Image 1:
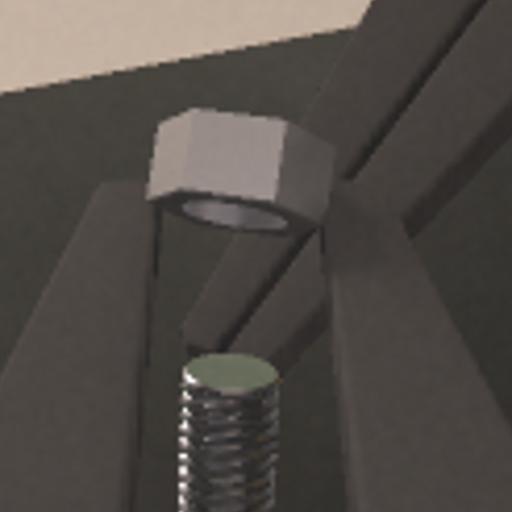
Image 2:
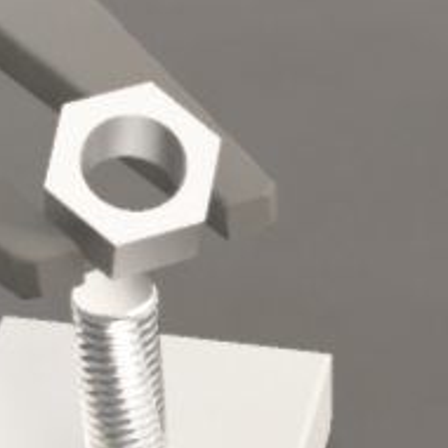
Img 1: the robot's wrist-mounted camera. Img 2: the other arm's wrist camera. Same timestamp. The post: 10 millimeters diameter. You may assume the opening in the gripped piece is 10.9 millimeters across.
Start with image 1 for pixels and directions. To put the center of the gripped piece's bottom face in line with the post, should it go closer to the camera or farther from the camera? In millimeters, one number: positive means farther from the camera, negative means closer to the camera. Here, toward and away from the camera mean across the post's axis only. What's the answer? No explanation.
-5

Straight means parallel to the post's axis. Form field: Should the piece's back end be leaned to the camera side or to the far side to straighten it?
The back end should be leaned 30° to the camera side.

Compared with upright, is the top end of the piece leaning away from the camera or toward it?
away

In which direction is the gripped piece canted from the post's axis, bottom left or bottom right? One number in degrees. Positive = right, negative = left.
-6

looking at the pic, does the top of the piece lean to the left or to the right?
right
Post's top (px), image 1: [231, 371]
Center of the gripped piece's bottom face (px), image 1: [233, 215]
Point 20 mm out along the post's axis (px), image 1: [239, 178]
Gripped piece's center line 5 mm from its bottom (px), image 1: [241, 168]
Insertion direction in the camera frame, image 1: [-0.02, 0.98, 0.17]
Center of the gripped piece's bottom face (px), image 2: [128, 202]
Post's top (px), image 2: [113, 290]
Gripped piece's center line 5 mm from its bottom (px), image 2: [131, 179]
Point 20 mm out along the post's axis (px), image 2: [98, 133]
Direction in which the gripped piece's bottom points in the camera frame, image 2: [-0.12, 0.27, 0.95]
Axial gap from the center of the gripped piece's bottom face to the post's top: 14 mm
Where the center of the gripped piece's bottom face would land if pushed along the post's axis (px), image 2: [137, 314]
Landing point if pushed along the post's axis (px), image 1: [228, 349]
